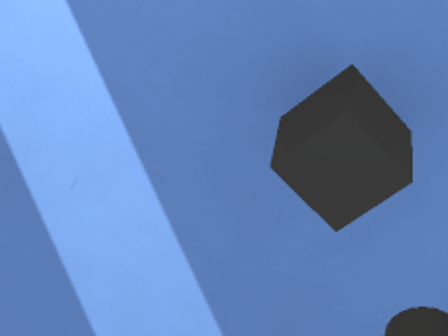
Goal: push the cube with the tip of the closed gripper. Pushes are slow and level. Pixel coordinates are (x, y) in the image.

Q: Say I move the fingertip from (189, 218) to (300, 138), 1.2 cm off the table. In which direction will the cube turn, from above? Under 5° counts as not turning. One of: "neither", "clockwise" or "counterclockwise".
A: clockwise
